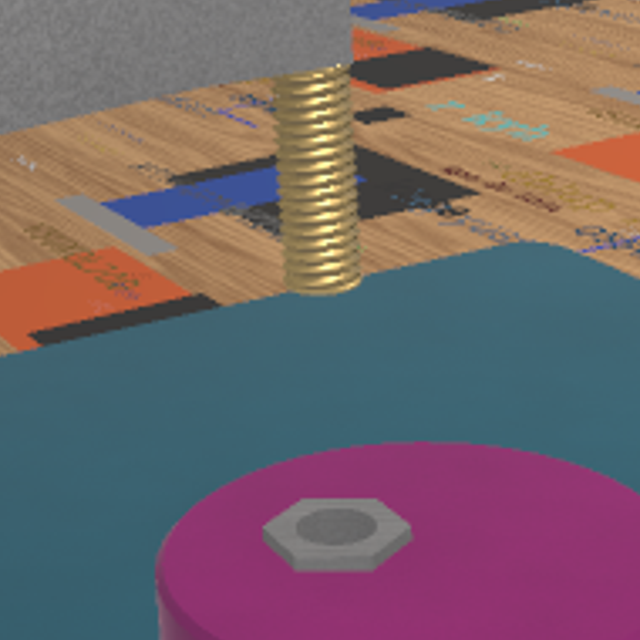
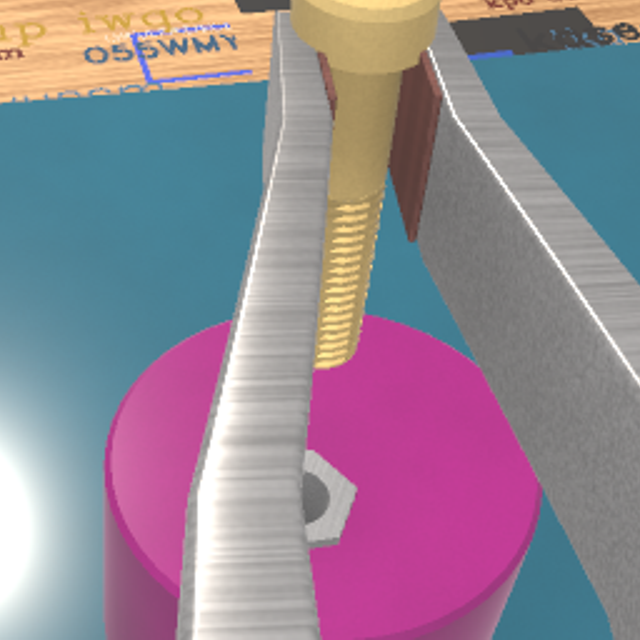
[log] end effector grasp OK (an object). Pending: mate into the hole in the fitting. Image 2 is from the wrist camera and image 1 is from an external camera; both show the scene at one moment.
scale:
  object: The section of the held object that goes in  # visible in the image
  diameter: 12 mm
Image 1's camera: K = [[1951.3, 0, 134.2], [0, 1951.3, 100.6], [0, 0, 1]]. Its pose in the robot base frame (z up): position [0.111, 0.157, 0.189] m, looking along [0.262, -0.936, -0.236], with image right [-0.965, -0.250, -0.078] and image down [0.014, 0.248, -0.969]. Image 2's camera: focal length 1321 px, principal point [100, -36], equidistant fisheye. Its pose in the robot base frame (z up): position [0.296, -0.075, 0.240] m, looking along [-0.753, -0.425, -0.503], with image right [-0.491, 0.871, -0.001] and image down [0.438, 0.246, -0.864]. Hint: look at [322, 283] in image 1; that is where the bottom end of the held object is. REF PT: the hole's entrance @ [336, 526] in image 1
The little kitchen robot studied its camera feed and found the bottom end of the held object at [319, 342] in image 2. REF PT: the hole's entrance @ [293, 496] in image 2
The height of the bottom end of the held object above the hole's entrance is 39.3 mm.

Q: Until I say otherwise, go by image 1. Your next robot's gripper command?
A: It's lined up and straight, so slide it straight in.
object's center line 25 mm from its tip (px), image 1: [312, 119]
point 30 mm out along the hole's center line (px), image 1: [325, 342]
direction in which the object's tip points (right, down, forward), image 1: [0.08, 0.97, 0.23]
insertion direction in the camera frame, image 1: [0.08, 0.97, 0.24]
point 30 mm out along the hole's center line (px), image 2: [312, 383]
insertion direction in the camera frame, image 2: [0.00, 0.86, 0.50]
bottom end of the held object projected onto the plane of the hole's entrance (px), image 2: [293, 496]
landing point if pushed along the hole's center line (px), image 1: [337, 526]
